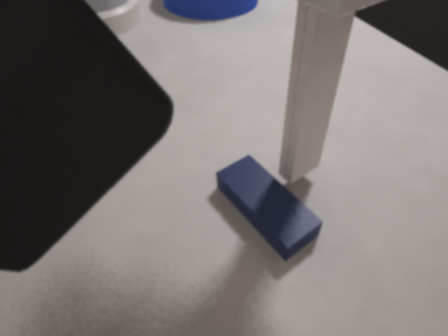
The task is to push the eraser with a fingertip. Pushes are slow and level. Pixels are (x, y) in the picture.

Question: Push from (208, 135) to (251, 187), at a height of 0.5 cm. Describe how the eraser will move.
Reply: It slides along with almost no turn.
